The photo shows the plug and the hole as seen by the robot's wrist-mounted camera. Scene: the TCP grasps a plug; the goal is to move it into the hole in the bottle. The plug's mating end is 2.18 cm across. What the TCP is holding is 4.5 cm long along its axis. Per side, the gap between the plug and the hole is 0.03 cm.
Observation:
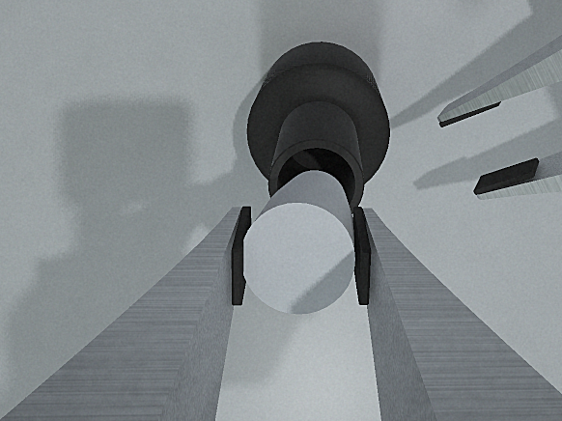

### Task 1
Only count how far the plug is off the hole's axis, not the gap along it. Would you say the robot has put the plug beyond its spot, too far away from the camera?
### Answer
Yes
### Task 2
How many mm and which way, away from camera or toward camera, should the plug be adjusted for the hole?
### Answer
1.0 mm toward the camera.
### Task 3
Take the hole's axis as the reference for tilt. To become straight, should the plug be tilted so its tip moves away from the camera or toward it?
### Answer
It should be tilted so its tip moves toward the camera.
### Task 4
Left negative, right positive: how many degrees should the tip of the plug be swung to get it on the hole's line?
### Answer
-3.6°
